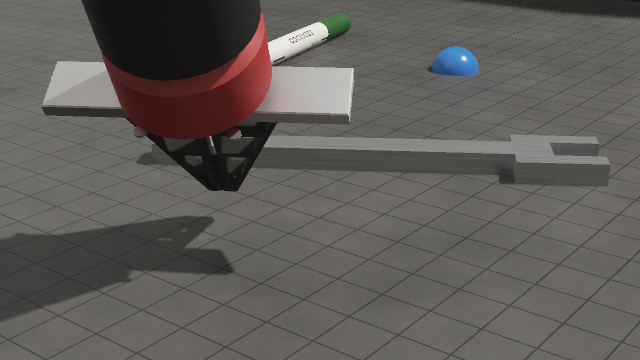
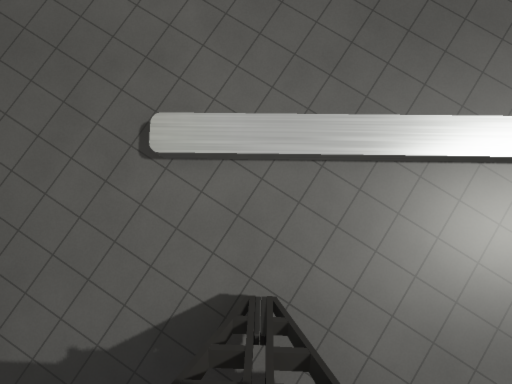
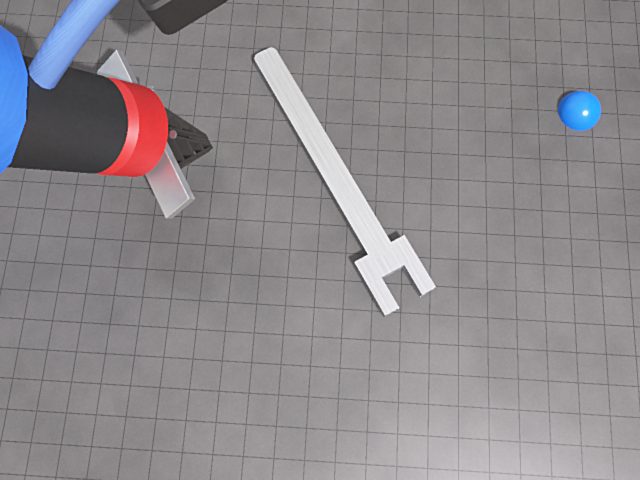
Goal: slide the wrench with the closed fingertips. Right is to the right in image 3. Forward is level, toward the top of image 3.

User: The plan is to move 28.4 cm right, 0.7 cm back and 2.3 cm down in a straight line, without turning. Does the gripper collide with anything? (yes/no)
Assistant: yes
